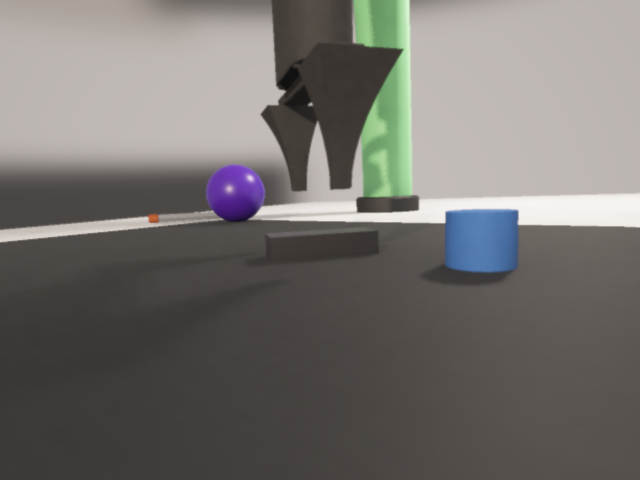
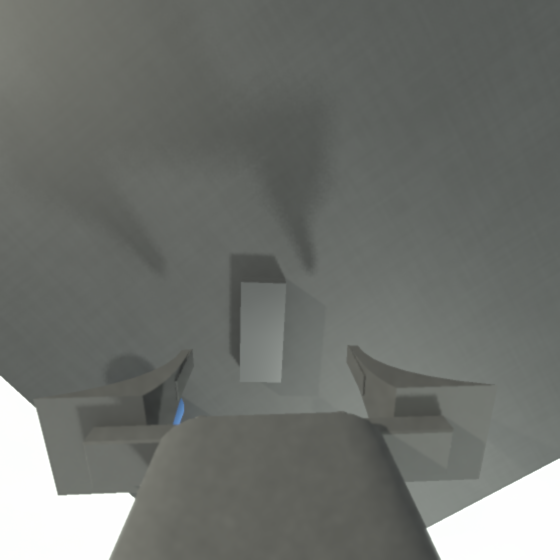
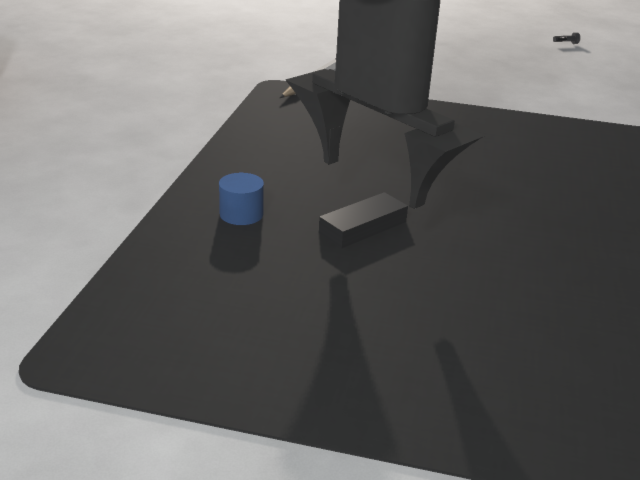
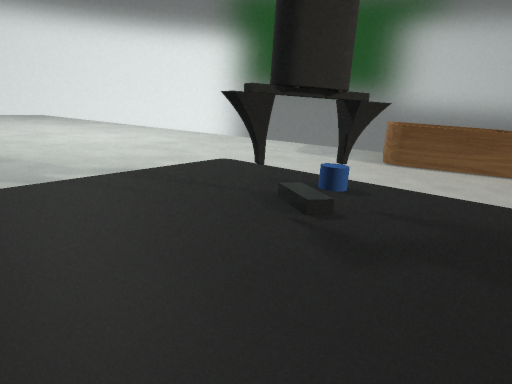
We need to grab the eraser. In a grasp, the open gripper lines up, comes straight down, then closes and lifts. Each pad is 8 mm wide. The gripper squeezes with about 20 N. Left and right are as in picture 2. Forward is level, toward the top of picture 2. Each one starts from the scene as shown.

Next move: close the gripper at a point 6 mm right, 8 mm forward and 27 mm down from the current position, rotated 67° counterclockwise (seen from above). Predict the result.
A finger hits the eraser on the way in.

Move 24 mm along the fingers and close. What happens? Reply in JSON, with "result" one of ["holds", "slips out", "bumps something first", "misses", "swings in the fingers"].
{"result": "holds"}

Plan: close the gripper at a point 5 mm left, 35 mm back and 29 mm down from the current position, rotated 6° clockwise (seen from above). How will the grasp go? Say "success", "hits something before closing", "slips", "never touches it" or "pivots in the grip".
never touches it
